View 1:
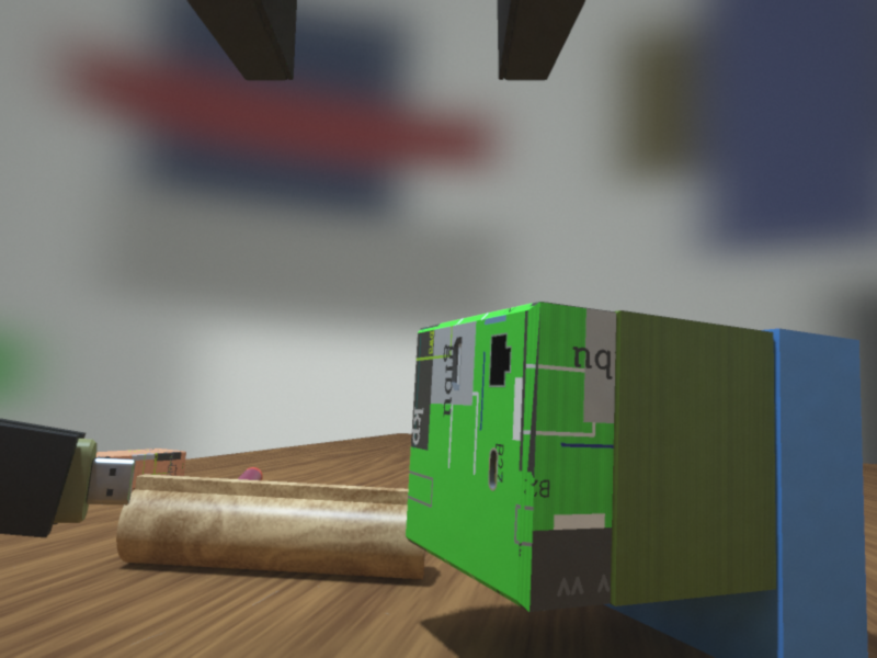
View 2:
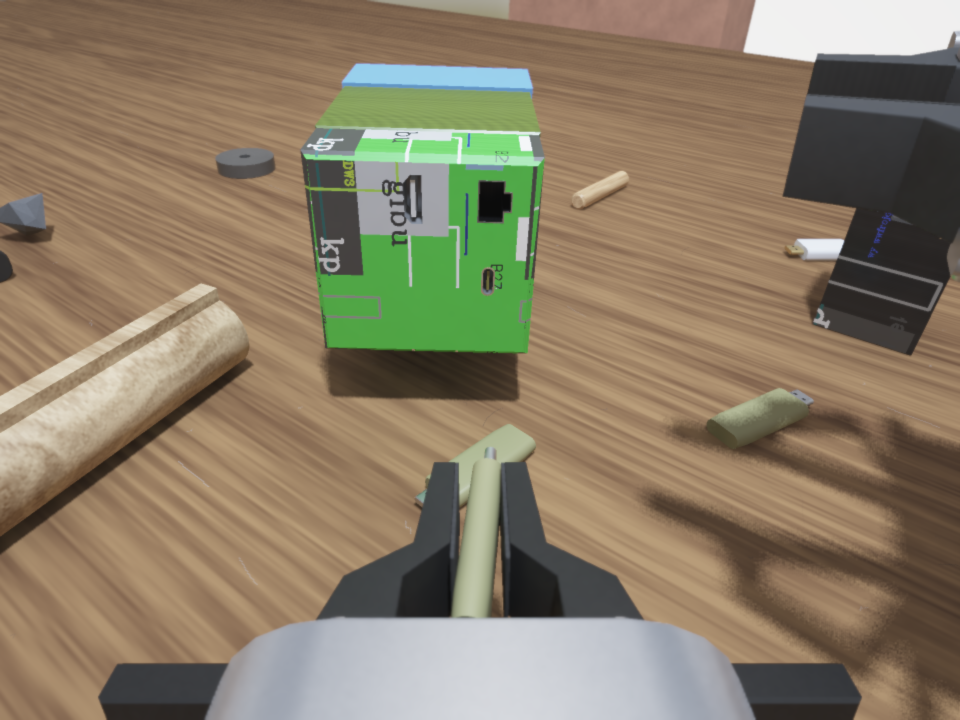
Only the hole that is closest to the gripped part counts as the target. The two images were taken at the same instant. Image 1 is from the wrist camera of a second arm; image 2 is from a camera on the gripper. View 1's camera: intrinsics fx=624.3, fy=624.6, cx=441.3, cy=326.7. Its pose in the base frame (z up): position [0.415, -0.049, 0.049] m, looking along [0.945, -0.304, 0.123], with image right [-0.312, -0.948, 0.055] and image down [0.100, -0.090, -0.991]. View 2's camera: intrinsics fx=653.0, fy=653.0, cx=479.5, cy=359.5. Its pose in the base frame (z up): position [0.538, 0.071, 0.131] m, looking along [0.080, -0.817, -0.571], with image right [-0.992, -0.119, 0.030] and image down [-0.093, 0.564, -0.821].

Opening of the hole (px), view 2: (487, 281)
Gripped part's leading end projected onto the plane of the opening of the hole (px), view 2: (487, 290)
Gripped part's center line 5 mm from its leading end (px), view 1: (102, 481)
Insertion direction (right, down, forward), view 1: [0.90, 0.10, 0.41]
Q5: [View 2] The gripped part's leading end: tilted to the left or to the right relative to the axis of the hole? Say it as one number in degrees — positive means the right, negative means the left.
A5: 5
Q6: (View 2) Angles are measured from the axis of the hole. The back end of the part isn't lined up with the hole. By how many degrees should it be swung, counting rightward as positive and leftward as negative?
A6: +5°
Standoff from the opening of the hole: 77 mm
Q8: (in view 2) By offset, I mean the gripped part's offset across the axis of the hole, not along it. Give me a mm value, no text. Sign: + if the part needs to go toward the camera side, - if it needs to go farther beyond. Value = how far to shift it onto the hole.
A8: 3
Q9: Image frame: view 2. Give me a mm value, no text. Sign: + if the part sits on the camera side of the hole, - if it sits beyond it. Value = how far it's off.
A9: -3
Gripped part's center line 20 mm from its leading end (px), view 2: (482, 530)
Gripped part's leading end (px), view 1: (132, 482)
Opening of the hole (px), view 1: (493, 469)
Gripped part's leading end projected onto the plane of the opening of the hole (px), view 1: (492, 481)
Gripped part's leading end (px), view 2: (490, 460)
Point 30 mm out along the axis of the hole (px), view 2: (489, 333)
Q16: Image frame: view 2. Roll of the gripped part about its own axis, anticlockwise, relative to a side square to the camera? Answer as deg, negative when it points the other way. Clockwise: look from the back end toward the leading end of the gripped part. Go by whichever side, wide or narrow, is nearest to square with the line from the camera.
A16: 5
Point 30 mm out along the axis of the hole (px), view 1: (373, 468)
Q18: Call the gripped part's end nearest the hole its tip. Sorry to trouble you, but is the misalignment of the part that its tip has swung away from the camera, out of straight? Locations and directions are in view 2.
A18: Yes
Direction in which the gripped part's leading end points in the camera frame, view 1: [0.94, 0.12, 0.32]
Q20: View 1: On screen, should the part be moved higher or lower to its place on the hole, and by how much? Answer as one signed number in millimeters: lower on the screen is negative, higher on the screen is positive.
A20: +3 mm
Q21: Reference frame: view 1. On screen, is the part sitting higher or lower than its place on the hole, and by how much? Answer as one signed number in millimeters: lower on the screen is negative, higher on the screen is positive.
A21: -3 mm
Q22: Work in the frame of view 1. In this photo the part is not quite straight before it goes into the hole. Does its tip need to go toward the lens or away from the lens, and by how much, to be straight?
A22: Away from the lens, 5°
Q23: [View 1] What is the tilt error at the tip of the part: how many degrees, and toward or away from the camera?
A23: 5° toward the camera
